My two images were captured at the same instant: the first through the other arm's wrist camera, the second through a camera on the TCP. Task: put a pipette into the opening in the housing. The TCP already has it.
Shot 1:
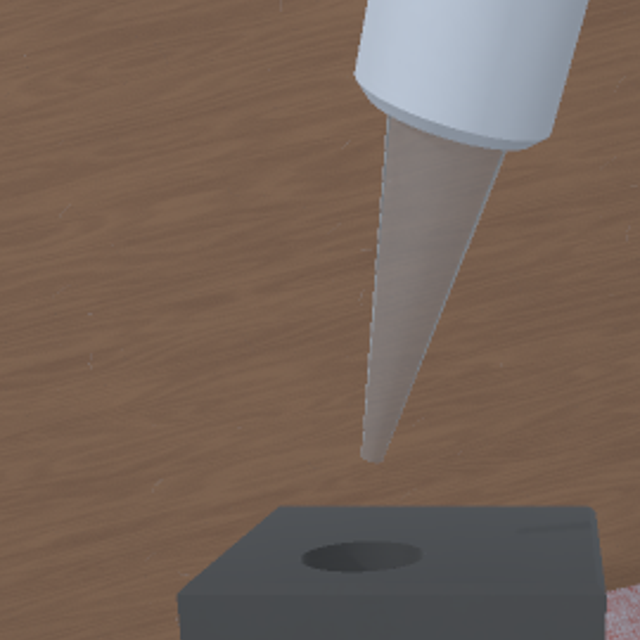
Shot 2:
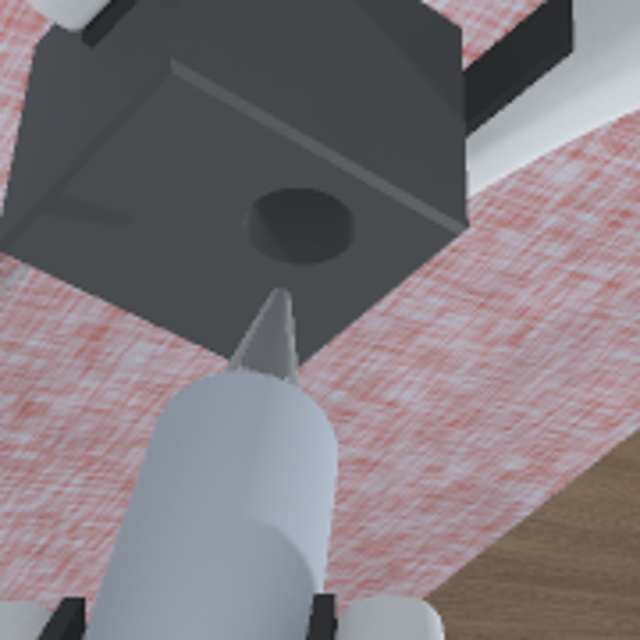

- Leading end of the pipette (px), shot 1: (372, 457)
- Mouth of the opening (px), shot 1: (363, 555)
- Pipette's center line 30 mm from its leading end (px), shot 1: (459, 82)
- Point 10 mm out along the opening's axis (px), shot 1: (357, 435)
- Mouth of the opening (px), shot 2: (300, 227)
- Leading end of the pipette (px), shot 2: (280, 296)
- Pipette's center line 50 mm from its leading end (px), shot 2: (207, 622)
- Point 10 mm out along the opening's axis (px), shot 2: (296, 310)
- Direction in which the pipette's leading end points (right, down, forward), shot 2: [0.00, -0.44, 0.90]
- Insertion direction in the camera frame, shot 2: [-0.02, -0.78, 0.63]
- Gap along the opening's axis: 8 mm
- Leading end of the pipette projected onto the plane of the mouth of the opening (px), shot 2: (284, 230)
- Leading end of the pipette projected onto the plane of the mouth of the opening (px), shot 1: (376, 552)
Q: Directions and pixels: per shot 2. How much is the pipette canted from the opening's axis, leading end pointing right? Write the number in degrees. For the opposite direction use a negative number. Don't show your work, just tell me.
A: +4
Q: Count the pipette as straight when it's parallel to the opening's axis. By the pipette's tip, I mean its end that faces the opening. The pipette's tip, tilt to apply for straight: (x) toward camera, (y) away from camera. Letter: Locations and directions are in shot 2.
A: x
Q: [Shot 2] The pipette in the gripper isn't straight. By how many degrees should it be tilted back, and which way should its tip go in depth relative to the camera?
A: 25°, tip toward the camera
